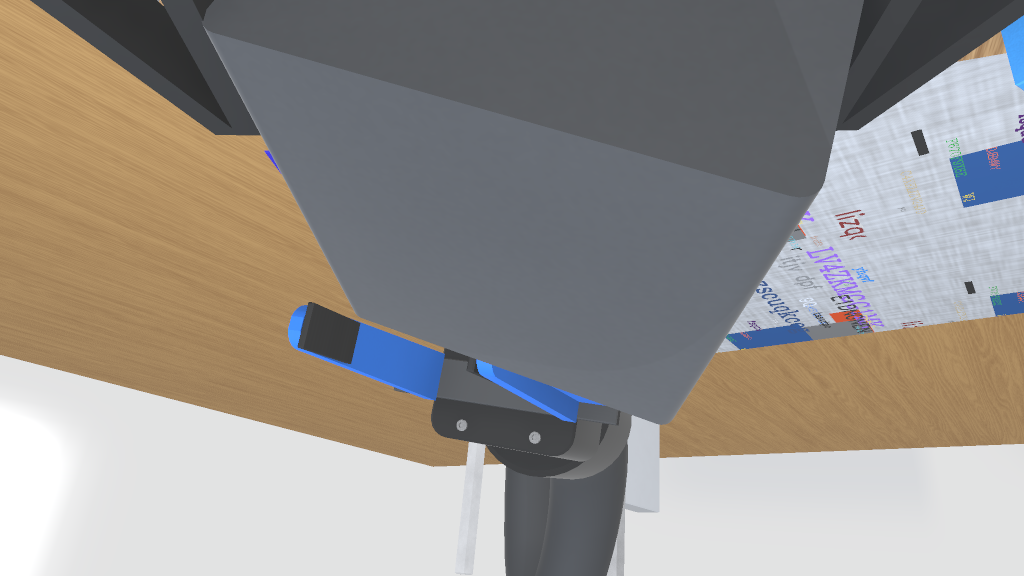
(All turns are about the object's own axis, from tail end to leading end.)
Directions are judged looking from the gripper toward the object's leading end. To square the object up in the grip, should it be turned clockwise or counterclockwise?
counterclockwise

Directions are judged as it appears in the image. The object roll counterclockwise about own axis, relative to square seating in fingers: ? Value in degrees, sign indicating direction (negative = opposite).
-22

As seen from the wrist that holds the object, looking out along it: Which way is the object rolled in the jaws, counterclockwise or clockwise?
clockwise
